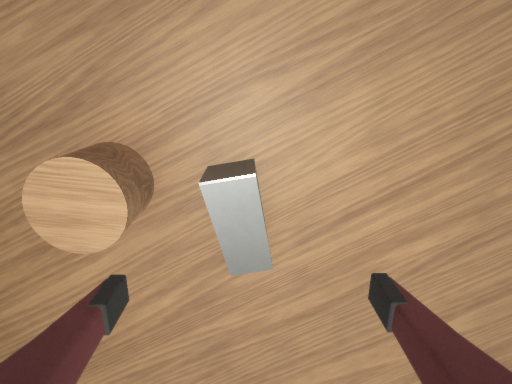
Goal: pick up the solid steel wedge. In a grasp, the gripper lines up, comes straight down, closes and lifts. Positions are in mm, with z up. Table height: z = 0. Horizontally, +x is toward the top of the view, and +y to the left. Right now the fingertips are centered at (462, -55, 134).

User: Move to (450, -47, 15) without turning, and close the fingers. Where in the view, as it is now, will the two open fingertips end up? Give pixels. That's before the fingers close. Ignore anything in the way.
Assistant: (174, 211) and (302, 211)

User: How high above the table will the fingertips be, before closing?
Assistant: 15 mm

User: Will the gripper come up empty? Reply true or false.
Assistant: false
